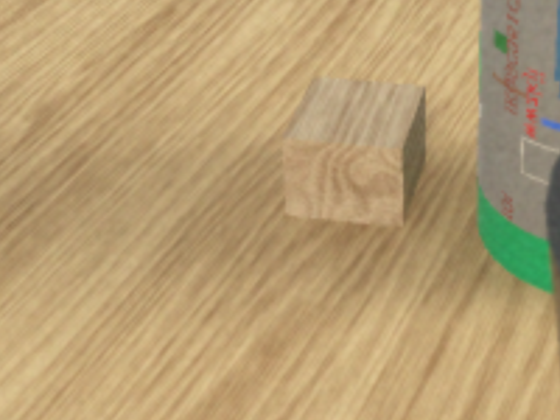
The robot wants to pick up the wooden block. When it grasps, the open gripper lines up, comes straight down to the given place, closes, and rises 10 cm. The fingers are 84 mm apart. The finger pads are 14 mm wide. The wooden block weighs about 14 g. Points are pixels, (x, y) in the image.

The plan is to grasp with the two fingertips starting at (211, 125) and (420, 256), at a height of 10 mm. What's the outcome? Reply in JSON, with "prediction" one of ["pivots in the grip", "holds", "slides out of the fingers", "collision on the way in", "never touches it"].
{"prediction": "slides out of the fingers"}
